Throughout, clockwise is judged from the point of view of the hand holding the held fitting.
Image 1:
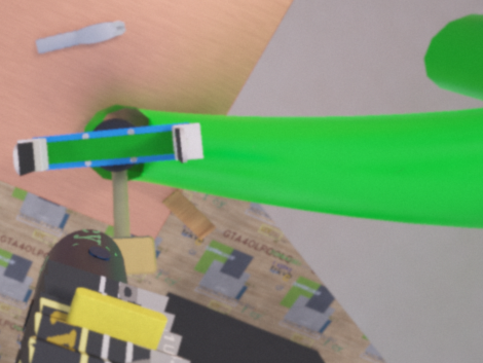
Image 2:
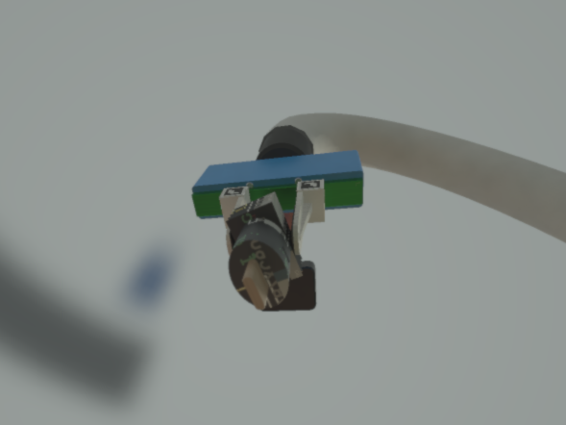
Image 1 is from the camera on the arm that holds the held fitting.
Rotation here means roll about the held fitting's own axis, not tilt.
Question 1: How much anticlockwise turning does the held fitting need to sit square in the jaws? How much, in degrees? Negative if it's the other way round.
17

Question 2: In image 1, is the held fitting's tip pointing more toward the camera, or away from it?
away
